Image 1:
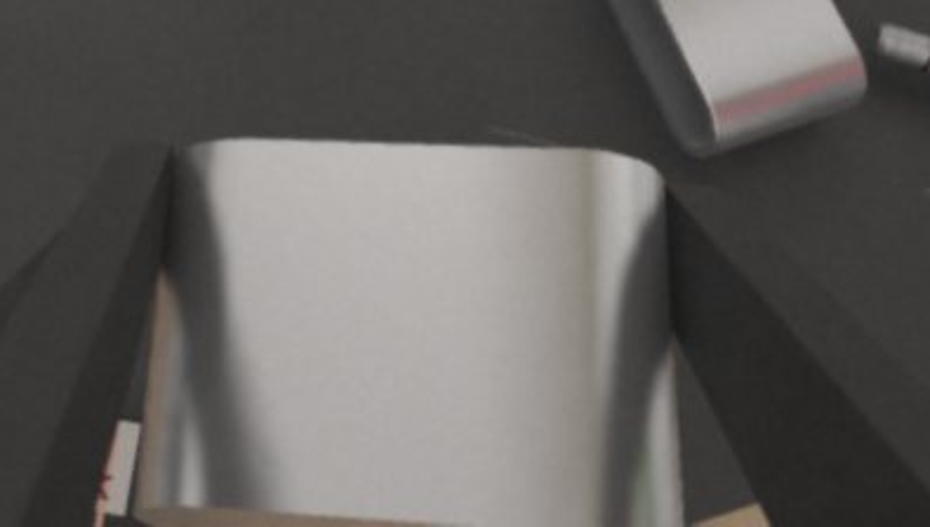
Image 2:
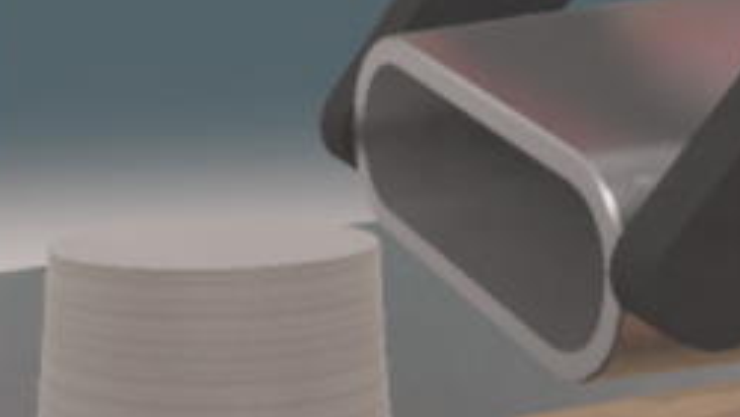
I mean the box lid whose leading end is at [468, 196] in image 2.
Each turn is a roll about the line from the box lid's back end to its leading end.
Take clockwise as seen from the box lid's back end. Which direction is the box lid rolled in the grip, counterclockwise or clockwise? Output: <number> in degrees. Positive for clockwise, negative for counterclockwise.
-7
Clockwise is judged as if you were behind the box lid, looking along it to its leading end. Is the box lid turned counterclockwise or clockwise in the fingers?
counterclockwise
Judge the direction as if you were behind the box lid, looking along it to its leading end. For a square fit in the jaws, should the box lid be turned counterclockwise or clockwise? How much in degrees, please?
7° clockwise
